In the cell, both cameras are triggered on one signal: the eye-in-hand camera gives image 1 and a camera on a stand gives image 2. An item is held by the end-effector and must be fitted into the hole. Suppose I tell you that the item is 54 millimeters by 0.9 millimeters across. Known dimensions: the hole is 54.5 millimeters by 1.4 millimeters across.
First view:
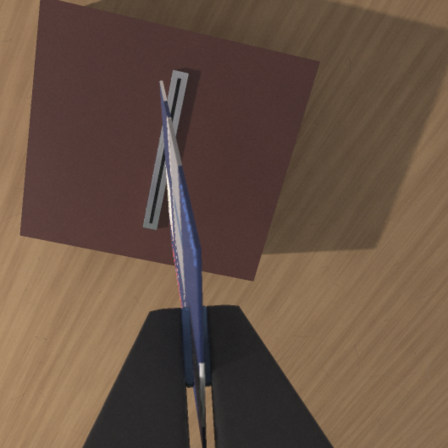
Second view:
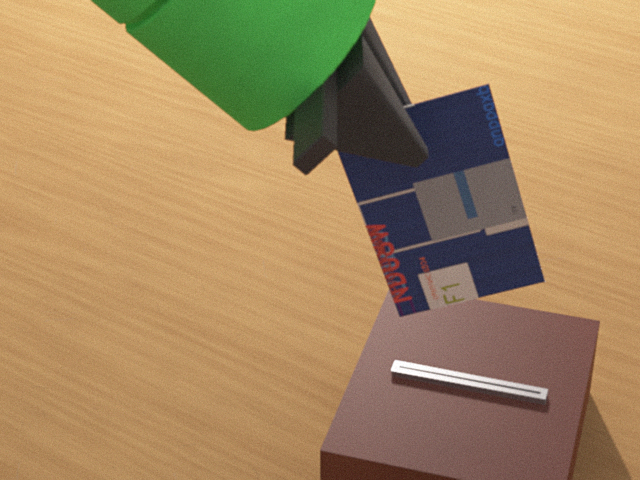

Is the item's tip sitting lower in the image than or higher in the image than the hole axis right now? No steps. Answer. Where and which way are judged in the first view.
Lower

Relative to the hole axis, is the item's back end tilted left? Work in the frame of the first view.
No

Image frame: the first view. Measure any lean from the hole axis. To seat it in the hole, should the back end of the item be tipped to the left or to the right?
left

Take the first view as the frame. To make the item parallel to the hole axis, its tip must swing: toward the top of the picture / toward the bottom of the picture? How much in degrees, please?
Down, 17 deg

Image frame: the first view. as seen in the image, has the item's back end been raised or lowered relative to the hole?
it's been lowered.

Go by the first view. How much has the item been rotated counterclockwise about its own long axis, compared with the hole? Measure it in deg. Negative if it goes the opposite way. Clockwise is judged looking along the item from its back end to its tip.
17

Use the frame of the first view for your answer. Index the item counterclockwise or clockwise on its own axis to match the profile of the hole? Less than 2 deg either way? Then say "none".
Clockwise
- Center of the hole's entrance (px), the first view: (164, 155)
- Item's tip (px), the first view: (167, 171)
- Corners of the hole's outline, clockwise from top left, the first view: (177, 80), (180, 81), (152, 221), (149, 220)
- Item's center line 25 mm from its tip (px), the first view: (174, 210)
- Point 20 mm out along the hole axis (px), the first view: (164, 161)
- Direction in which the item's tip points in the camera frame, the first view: [-0.06, -0.67, 0.74]
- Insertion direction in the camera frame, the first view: [0.01, -0.42, 0.91]
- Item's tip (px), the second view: (471, 299)
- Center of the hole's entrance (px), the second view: (468, 379)
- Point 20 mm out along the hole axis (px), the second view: (471, 338)
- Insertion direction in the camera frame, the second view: [0.01, 0.82, 0.58]
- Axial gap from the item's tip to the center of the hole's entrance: 38.9 mm
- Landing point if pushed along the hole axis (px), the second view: (466, 380)
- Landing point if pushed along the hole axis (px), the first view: (166, 157)

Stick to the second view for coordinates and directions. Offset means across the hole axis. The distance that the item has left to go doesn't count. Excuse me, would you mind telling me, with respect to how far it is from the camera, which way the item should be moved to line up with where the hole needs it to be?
Farther from the camera

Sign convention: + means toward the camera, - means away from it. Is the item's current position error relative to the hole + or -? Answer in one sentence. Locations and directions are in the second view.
The error is +.

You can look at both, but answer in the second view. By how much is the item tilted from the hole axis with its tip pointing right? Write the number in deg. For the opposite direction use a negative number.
17
